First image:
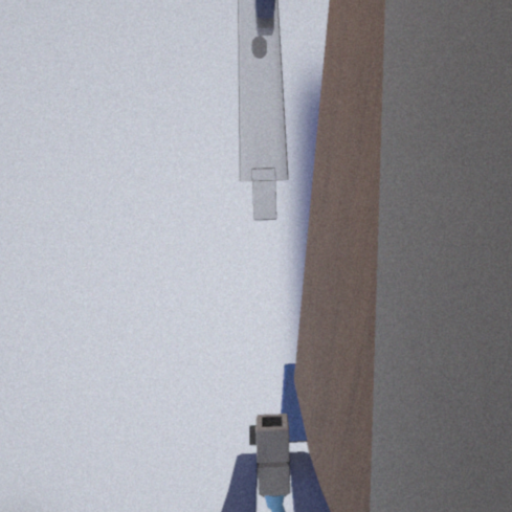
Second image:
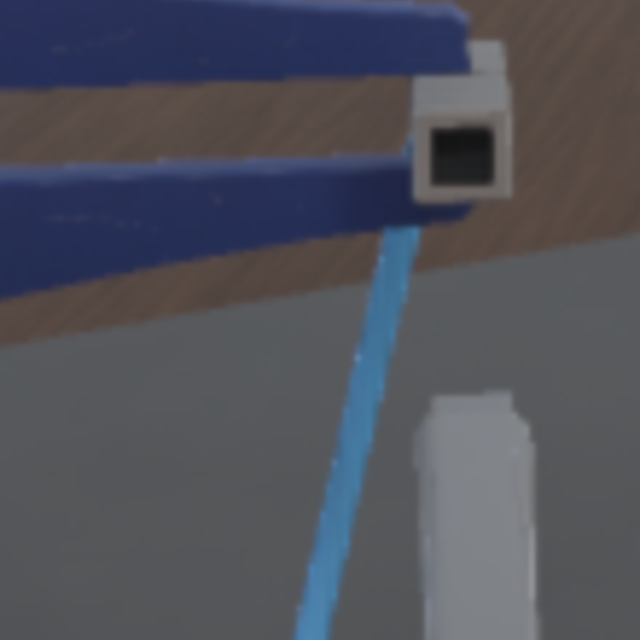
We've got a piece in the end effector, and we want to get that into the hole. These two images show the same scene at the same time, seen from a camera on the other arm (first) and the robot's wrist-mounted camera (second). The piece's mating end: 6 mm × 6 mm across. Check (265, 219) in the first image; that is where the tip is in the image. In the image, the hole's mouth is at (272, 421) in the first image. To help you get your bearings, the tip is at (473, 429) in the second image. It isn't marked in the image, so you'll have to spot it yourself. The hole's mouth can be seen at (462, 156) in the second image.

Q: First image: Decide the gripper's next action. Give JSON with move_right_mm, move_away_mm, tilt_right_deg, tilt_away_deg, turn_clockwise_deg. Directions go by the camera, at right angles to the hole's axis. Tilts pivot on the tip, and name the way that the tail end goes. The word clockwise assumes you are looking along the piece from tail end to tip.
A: {"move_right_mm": 0.0, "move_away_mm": 0.0, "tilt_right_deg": 0, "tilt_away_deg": 0, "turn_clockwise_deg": 0}
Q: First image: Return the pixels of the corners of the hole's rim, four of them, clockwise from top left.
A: (261, 416), (282, 415), (282, 426), (261, 427)
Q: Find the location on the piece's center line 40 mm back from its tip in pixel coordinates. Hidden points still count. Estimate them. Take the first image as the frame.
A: (259, 49)
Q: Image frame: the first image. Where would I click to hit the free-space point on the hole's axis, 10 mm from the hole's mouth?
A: (271, 391)
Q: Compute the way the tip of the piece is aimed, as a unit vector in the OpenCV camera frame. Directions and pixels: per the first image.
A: [0.03, 0.96, 0.27]
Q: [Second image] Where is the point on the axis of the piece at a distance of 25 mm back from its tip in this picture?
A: (480, 604)
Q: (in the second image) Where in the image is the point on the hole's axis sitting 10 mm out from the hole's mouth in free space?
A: (463, 192)
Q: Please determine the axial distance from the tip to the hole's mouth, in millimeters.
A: 59.9 mm
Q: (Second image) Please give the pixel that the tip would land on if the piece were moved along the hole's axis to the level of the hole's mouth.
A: (462, 156)
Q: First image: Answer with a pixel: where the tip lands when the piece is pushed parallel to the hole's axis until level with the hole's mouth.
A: (272, 421)
